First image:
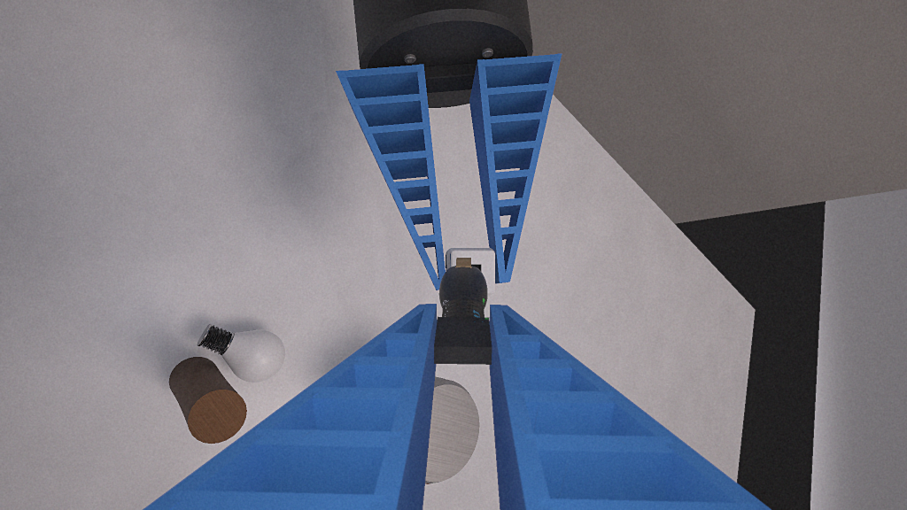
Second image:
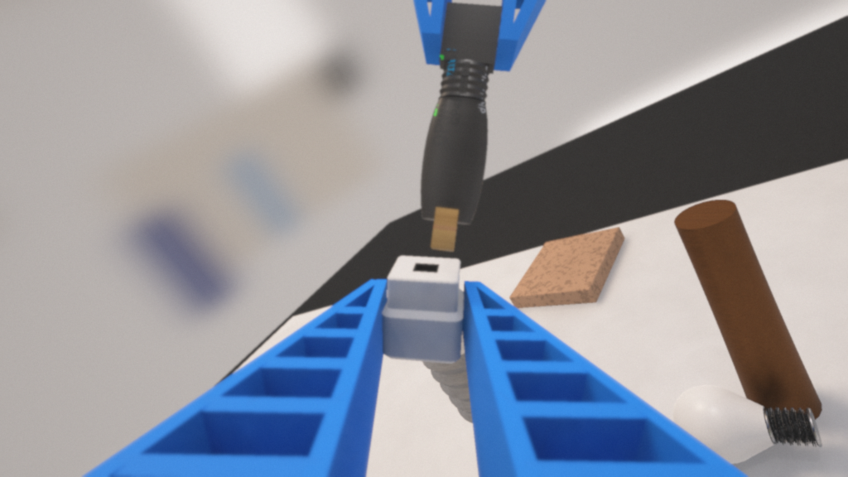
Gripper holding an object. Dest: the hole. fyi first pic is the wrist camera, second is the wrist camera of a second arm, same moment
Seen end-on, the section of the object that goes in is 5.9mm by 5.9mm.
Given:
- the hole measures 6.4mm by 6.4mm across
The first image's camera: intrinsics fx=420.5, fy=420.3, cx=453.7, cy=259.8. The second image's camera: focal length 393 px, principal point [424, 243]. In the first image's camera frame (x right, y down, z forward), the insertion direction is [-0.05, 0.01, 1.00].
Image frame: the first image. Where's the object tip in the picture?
[463, 264]
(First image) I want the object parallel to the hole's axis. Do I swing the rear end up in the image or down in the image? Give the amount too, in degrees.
up, 21 degrees
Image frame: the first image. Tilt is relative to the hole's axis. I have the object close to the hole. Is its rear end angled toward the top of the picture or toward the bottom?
Bottom
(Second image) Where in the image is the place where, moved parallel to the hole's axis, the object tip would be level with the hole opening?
[441, 273]
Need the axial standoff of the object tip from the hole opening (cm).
0.7 cm
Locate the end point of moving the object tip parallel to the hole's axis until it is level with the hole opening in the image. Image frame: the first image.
[462, 264]
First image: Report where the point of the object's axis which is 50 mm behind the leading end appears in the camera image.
[463, 324]
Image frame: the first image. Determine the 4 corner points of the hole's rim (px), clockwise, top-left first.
[465, 264], [480, 264], [480, 279], [465, 279]
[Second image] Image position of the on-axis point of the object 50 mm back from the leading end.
[466, 67]
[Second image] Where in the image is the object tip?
[442, 249]
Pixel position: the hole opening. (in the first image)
[473, 272]
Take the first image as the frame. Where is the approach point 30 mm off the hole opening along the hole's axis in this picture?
[481, 273]
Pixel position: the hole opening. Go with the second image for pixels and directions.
[426, 267]
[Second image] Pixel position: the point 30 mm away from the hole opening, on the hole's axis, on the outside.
[428, 157]
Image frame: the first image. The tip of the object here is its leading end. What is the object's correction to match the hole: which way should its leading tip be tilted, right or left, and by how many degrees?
Left, 4 degrees
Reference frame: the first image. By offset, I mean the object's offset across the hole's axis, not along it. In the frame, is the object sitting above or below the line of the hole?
Above
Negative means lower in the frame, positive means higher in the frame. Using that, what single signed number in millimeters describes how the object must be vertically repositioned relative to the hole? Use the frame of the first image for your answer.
-3 mm
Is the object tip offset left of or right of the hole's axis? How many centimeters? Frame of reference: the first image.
left, 0.5 cm
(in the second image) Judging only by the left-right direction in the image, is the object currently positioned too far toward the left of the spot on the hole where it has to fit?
No
